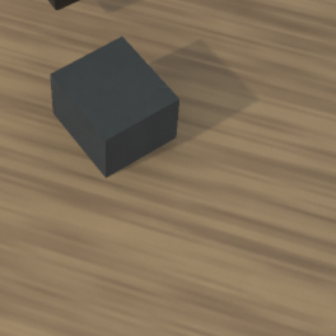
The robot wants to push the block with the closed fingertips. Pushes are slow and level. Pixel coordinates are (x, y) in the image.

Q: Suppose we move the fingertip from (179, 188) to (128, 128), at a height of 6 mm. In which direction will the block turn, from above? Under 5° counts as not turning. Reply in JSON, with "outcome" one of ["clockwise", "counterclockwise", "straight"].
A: {"outcome": "straight"}
